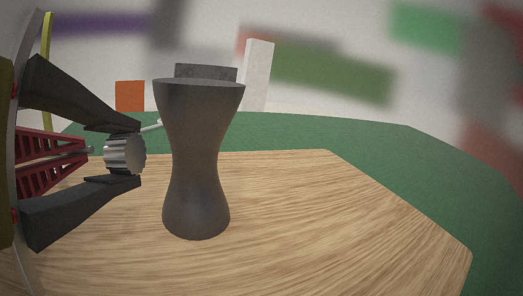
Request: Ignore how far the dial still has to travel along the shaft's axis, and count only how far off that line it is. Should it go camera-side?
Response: No.

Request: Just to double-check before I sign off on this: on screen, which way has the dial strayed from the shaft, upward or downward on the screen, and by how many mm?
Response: Downward, 3.1 mm

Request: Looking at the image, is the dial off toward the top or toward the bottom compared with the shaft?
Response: It's off toward the bottom of the image.

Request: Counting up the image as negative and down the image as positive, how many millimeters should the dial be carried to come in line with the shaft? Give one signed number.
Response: -3.1 mm
